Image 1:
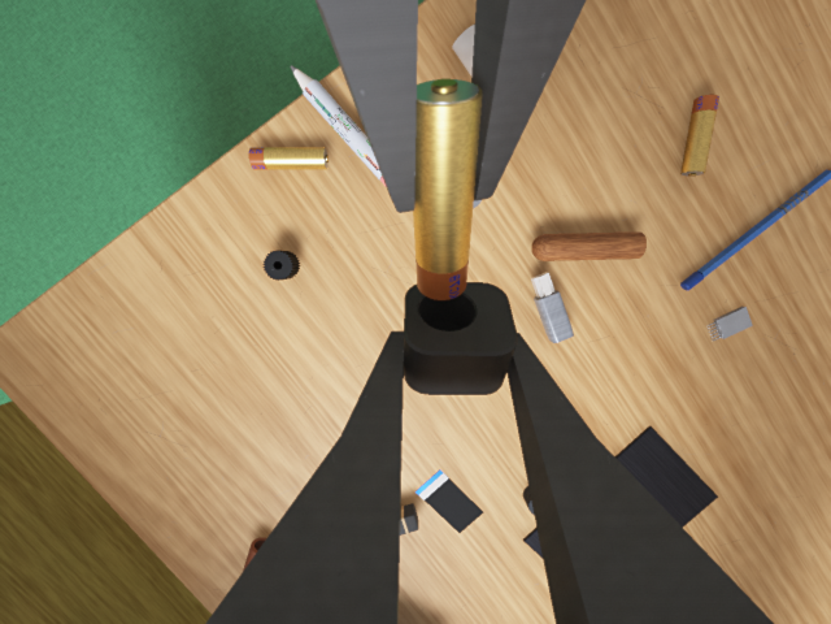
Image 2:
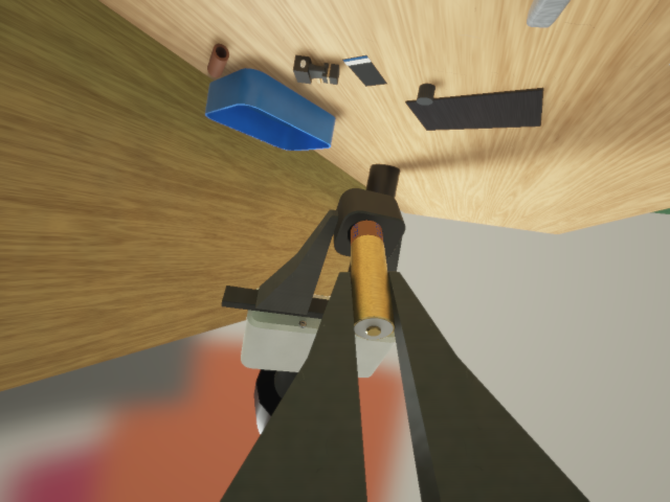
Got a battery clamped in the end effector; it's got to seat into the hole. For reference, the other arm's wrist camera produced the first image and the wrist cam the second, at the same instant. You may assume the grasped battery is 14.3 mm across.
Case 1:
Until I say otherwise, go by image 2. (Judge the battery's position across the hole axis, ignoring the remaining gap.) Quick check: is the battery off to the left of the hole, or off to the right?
It's off to the right.
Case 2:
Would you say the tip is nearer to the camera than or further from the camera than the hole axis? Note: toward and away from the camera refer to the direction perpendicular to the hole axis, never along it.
Nearer
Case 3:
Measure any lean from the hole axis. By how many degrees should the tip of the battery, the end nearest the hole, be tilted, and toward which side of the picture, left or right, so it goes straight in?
4° to the left
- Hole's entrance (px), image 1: (447, 308)
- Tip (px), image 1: (441, 283)
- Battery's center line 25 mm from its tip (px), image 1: (442, 207)
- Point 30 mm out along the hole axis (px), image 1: (458, 217)
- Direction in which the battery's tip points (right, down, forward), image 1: [0.04, 0.67, 0.74]
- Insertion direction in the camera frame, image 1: [-0.02, 0.69, 0.72]
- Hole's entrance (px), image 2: (364, 234)
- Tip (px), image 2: (366, 232)
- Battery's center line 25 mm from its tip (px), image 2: (369, 273)
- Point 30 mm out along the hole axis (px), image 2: (373, 282)
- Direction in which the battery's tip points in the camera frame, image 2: [0.03, -0.69, 0.72]
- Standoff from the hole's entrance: 5.0 mm
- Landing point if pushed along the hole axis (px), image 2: (364, 225)
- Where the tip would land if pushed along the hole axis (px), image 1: (440, 295)
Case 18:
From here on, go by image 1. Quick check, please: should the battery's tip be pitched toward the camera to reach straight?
Yes
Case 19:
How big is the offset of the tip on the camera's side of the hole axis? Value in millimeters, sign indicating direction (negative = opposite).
-5.1
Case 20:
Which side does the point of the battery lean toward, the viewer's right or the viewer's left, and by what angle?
The viewer's right, 4°
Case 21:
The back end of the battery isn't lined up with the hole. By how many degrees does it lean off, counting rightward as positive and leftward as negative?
-4°
